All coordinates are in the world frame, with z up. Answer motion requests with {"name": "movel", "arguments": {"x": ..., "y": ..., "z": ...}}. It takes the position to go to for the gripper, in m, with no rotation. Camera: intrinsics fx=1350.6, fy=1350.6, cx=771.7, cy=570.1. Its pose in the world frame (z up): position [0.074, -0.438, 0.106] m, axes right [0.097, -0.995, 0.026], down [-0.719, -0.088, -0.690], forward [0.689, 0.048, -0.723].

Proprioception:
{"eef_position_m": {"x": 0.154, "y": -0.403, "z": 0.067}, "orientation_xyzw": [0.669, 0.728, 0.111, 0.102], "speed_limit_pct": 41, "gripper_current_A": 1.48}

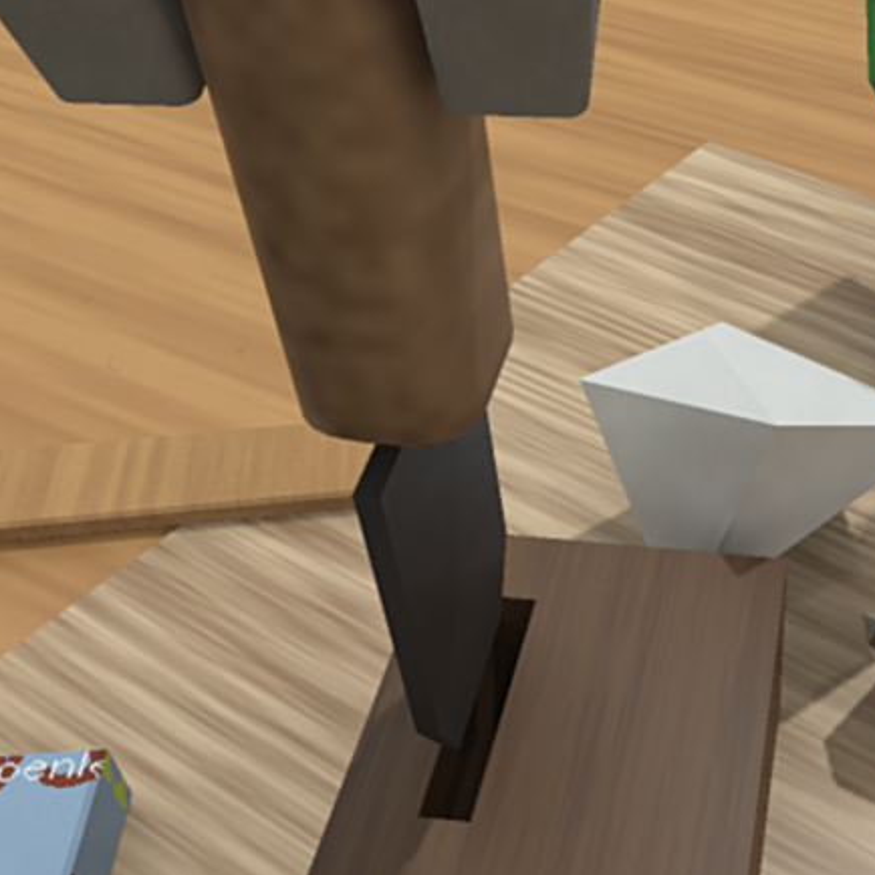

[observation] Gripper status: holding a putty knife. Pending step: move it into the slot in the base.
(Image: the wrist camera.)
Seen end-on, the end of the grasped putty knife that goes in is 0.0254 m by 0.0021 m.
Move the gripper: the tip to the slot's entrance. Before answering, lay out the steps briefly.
Now at {"x": 0.154, "y": -0.403, "z": 0.067}
Move by {"x": 0.000, "y": 0.000, "z": -0.004}
x: 0.154 + 0.000 = 0.154
y: -0.403 + 0.000 = -0.403
z: 0.067 - 0.004 = 0.063
Answer: {"name": "movel", "arguments": {"x": 0.154, "y": -0.403, "z": 0.063}}
